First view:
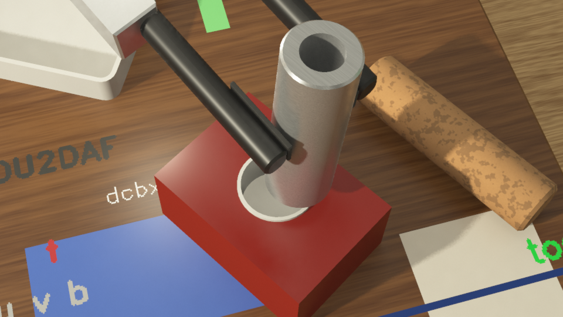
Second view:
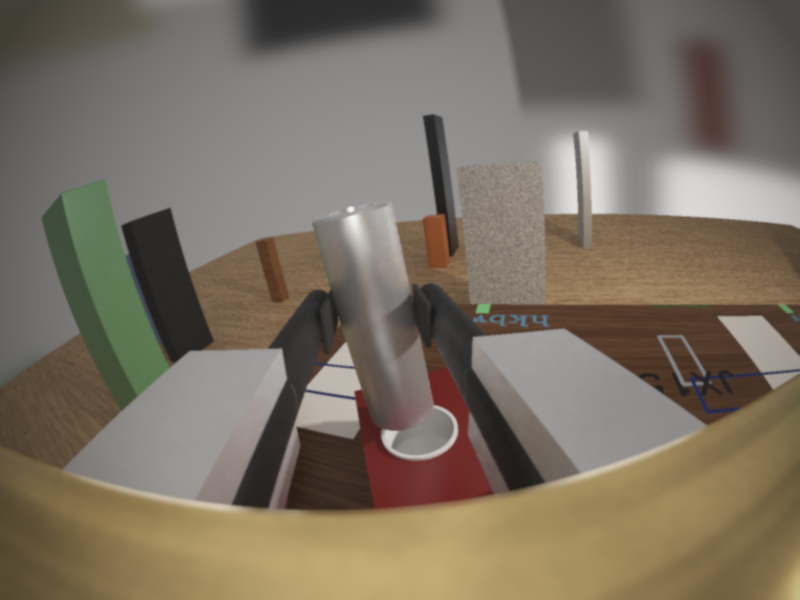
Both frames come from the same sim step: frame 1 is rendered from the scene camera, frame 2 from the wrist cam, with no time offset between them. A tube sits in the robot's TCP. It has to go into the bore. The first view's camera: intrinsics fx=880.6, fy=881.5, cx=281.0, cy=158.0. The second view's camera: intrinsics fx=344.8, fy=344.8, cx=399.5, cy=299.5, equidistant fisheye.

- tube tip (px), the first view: (298, 177)
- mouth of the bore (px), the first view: (277, 183)
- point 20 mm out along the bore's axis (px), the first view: (277, 162)
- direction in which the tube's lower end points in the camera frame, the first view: [-0.07, 0.49, 0.87]
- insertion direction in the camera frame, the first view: [-0.02, 0.48, 0.88]
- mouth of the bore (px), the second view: (419, 429)
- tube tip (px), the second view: (401, 408)
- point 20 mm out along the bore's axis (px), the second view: (413, 397)
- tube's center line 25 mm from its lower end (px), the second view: (390, 365)
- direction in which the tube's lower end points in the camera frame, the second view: [0.20, 0.91, 0.37]
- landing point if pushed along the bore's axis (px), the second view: (404, 422)
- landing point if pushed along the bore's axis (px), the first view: (297, 186)
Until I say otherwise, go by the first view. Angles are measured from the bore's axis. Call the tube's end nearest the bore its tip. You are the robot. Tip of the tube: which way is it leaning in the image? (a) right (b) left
b
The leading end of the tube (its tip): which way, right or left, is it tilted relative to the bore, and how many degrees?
Left, 3°
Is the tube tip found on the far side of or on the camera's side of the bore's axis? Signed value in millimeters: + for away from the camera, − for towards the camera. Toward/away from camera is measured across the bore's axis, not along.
-0.6
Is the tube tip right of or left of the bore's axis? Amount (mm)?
9.3 mm right
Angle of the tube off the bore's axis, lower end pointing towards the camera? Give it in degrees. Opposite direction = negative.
1
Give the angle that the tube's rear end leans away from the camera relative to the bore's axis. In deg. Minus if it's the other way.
1
